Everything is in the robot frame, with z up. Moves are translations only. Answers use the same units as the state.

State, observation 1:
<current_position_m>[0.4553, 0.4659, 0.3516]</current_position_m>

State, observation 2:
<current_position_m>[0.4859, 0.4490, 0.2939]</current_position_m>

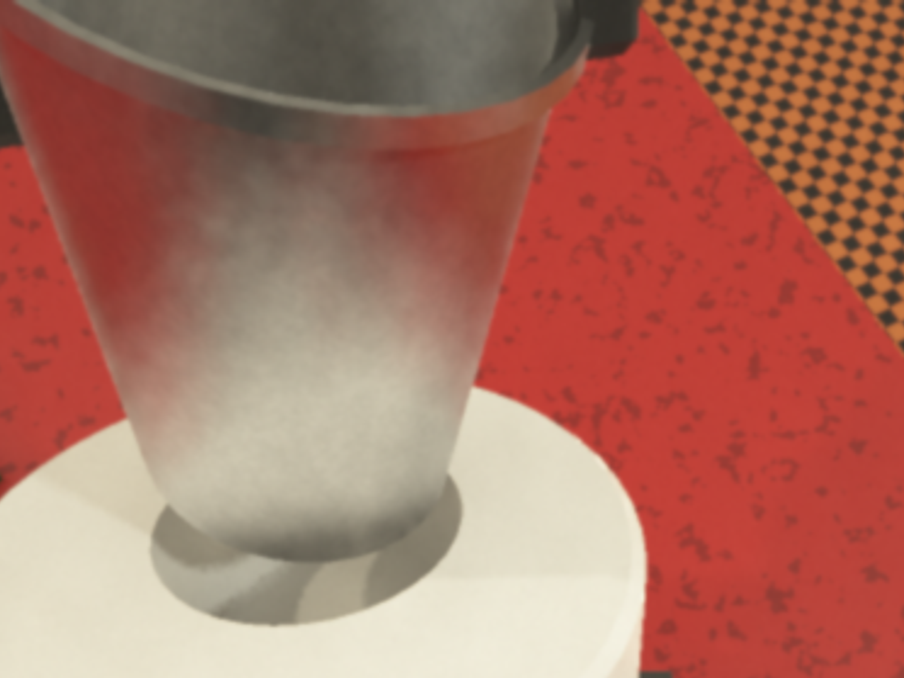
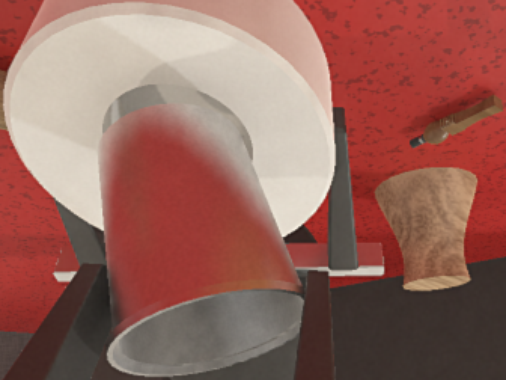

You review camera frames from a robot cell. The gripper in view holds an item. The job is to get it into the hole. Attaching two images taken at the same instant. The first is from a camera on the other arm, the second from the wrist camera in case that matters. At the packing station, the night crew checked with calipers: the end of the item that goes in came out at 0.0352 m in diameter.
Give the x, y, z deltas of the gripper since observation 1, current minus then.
[0.0306, -0.0169, -0.0577]
